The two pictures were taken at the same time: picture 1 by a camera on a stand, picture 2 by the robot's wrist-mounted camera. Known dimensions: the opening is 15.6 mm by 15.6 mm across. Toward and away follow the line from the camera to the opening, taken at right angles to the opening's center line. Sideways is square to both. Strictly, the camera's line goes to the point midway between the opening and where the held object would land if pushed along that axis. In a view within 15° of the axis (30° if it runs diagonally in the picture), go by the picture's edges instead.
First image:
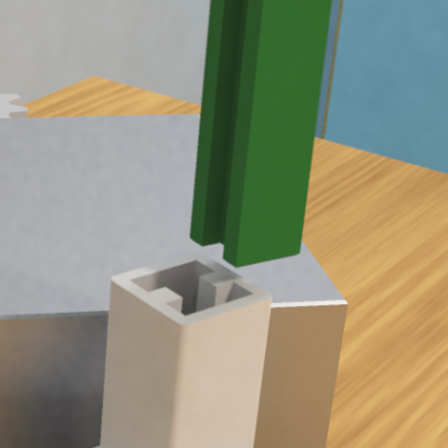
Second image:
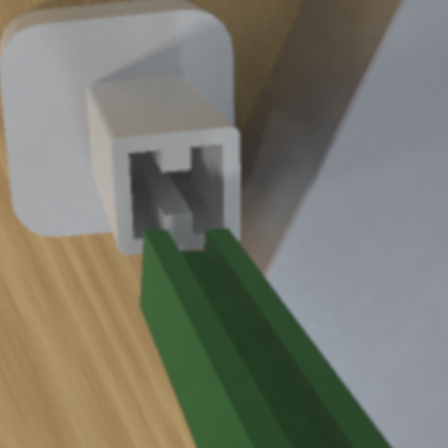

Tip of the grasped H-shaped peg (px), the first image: x=244, y=248
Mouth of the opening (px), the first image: x=191, y=286
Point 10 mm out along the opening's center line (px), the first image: x=196, y=235
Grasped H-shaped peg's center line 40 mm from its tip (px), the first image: x=267, y=24
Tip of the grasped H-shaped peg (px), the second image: x=182, y=266
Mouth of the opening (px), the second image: x=177, y=192
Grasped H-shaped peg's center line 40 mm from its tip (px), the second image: x=258, y=403
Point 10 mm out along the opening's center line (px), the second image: x=189, y=213
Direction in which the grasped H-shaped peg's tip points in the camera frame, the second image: [-0.04, -0.33, 0.94]
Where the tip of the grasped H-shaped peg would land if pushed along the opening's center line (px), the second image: x=177, y=255
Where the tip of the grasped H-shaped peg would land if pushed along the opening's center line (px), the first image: x=241, y=273
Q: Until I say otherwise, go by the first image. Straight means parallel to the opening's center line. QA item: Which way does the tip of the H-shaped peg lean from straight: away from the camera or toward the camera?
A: The tip leans 2° toward the camera.
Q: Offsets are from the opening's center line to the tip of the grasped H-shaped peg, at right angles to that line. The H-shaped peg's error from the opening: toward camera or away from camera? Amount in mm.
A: Away from camera, 7 mm.
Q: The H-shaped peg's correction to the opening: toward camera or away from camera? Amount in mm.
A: Toward camera, 7 mm.
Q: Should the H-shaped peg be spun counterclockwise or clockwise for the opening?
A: Counterclockwise
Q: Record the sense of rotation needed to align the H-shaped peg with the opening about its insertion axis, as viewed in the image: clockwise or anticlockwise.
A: anticlockwise
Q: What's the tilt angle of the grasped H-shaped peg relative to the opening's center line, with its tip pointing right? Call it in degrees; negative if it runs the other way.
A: 0
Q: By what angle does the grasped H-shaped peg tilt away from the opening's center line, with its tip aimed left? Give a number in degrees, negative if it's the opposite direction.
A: 0
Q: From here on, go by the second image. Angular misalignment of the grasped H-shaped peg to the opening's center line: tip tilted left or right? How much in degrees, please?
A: Left, 1°
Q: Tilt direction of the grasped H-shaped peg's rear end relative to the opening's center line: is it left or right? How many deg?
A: Right, 1°
